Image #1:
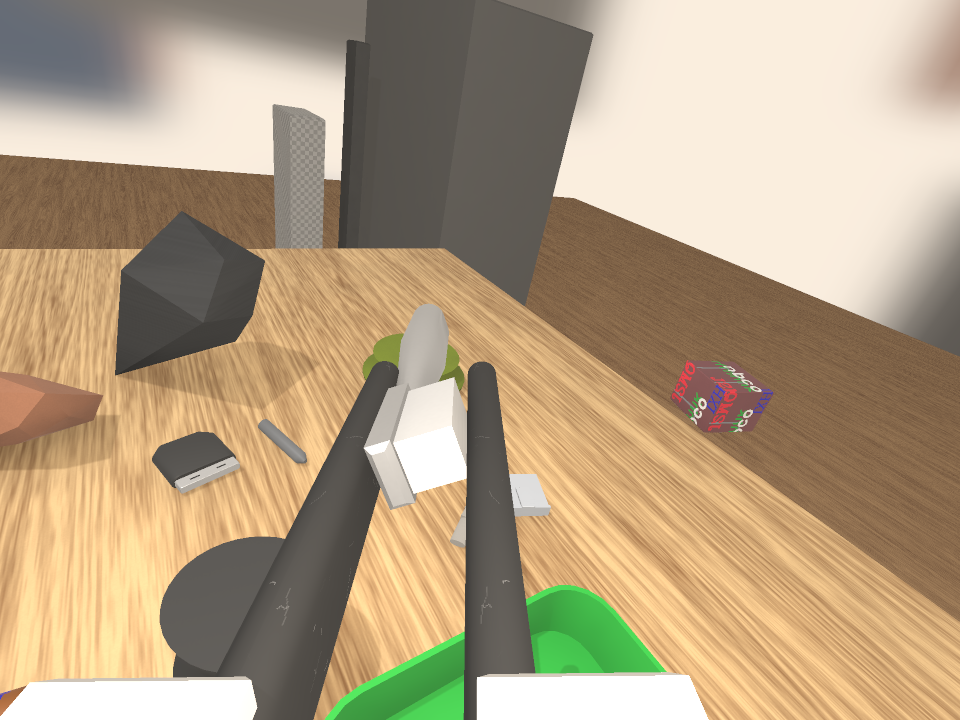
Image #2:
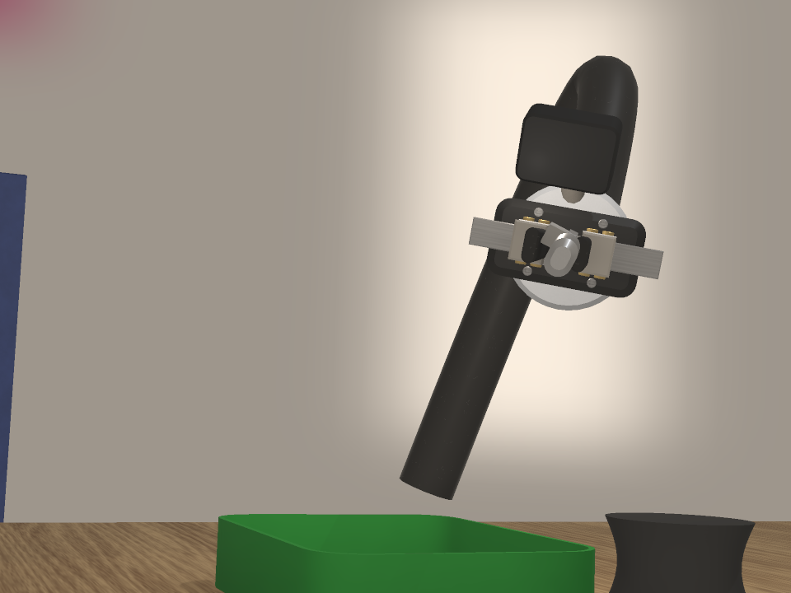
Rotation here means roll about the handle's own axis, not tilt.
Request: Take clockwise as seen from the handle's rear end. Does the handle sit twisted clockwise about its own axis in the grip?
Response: no
